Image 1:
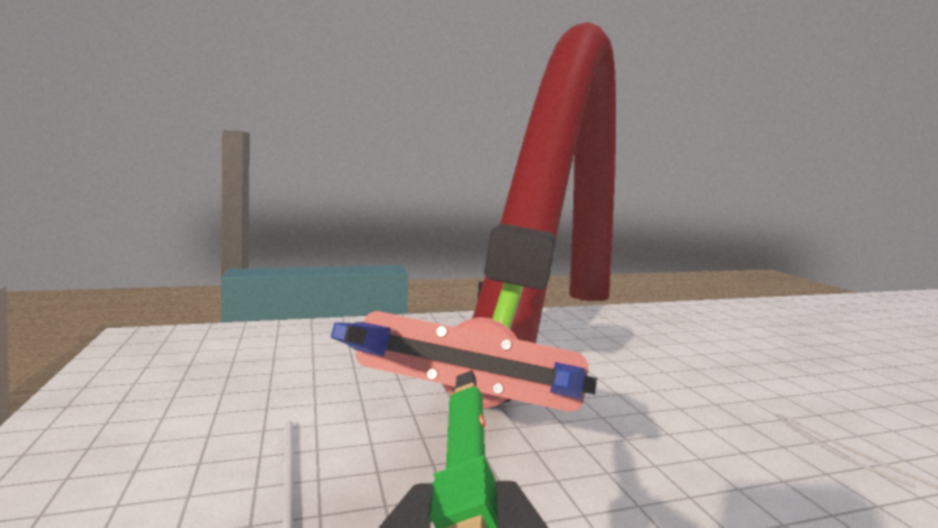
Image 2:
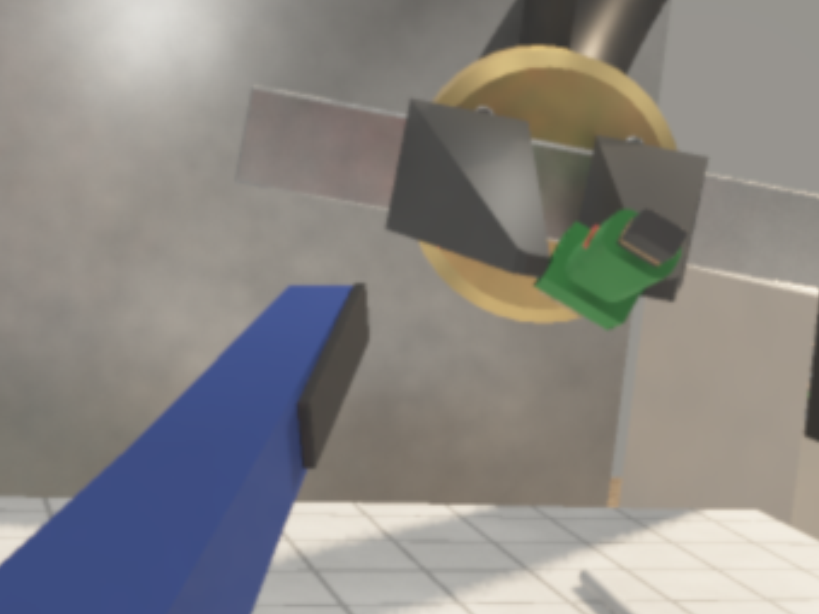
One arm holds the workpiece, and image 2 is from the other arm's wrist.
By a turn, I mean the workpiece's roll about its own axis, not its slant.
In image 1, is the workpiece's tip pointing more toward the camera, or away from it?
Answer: Away
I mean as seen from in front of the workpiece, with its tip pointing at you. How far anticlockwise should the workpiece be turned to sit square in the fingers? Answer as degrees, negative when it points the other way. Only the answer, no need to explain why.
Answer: +21
